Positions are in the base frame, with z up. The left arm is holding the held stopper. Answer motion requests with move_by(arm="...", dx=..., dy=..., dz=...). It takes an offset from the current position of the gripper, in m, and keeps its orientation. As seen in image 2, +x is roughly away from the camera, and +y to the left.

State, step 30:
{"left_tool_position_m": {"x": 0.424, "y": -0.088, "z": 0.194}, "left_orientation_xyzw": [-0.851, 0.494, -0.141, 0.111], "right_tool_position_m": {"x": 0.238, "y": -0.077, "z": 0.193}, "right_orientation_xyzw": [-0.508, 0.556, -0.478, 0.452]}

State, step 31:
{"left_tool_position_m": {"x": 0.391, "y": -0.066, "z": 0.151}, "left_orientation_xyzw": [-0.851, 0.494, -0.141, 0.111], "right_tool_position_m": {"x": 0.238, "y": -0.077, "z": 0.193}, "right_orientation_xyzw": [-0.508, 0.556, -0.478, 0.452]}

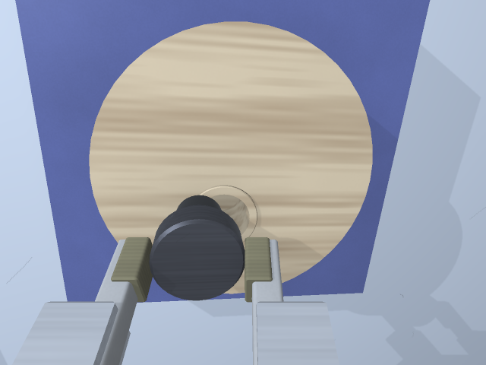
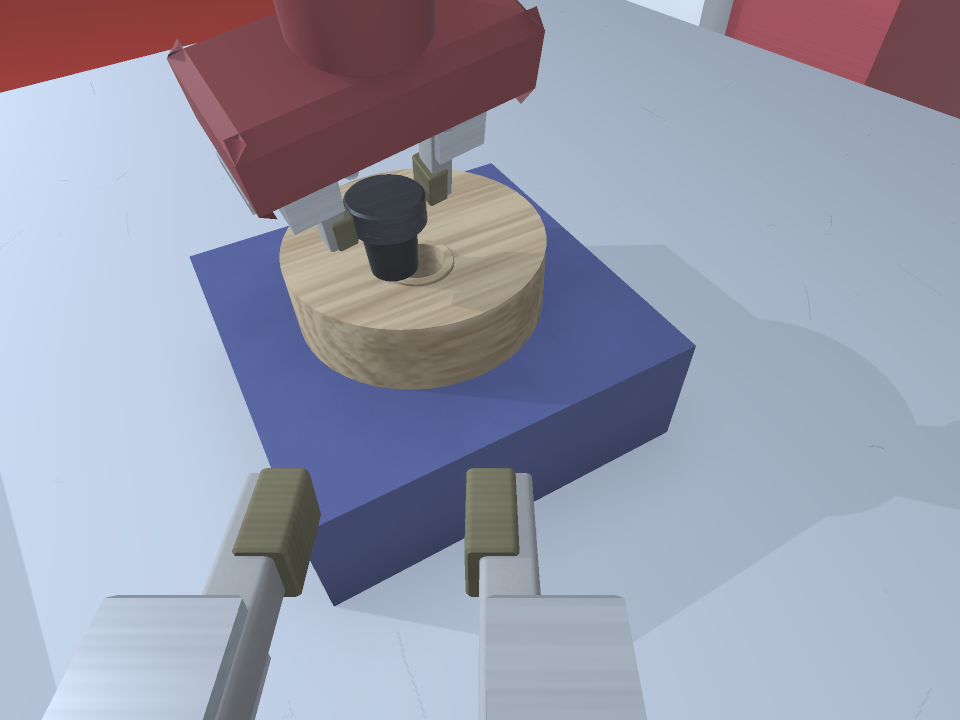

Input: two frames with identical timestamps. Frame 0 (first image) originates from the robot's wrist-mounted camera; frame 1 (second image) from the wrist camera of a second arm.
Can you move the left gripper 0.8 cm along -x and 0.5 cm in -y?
move_by(arm="left", dx=-0.008, dy=-0.005, dz=0.000)

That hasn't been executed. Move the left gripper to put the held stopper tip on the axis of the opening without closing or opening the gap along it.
move_by(arm="left", dx=0.003, dy=-0.010, dz=0.000)

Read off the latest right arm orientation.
[-0.508, 0.556, -0.478, 0.452]
